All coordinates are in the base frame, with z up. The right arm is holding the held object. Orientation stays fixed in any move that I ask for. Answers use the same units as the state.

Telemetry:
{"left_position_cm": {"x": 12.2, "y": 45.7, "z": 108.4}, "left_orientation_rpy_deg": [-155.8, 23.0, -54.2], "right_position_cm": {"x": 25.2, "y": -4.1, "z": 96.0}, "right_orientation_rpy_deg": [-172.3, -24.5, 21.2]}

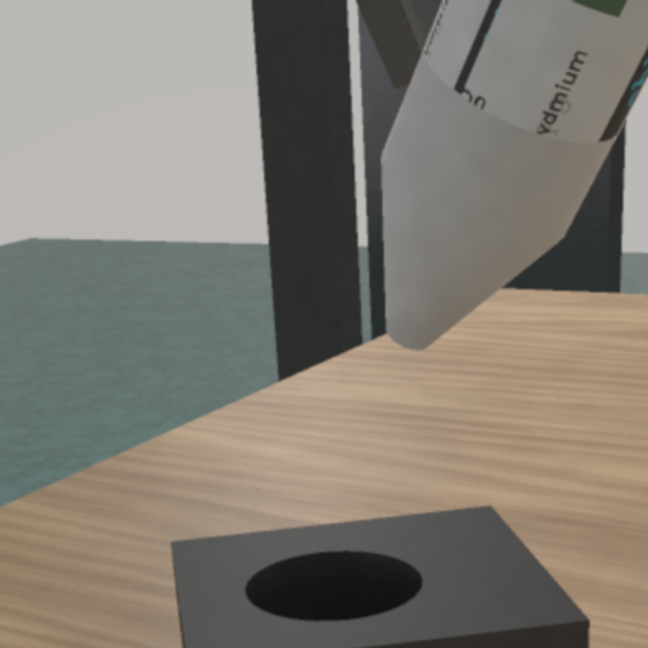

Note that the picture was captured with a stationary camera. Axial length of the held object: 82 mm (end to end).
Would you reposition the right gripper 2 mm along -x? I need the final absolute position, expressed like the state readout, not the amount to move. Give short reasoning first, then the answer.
Now at {"x": 25.2, "y": -4.1, "z": 96.0}
Move by {"x": -0.2, "y": 0.0, "z": 0.0}
x: 25.2 - 0.2 = 25.0
y: -4.1 + 0.0 = -4.1
z: 96.0 + 0.0 = 96.0
Answer: {"x": 25.0, "y": -4.1, "z": 96.0}
